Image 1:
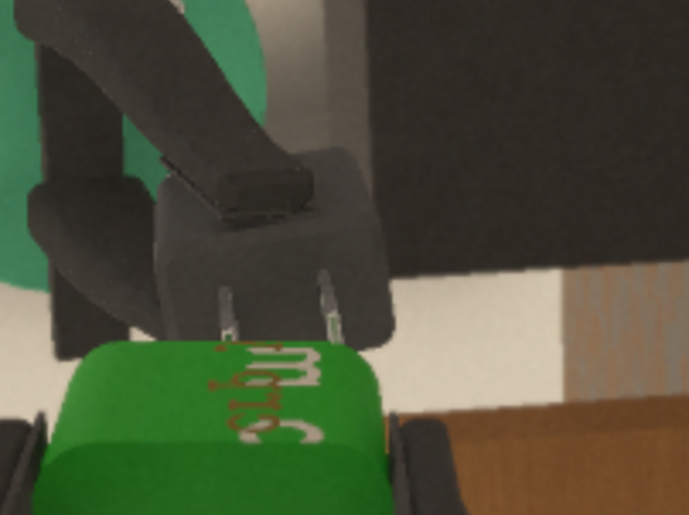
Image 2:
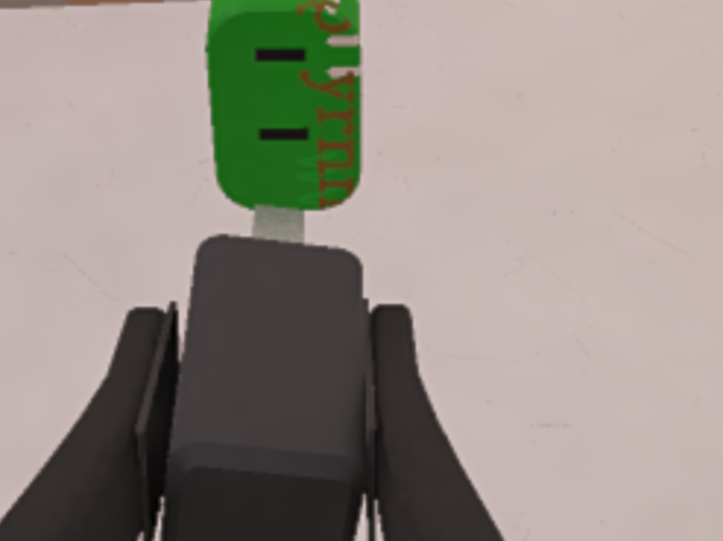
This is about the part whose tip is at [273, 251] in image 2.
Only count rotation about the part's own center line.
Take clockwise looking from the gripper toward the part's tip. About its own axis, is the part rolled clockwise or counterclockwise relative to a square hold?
Clockwise
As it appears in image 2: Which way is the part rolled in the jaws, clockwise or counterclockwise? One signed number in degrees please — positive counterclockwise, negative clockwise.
-9
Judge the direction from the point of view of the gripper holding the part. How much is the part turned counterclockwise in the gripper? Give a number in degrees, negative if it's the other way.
-9
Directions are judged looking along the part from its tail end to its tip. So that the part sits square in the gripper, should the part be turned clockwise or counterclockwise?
Counterclockwise
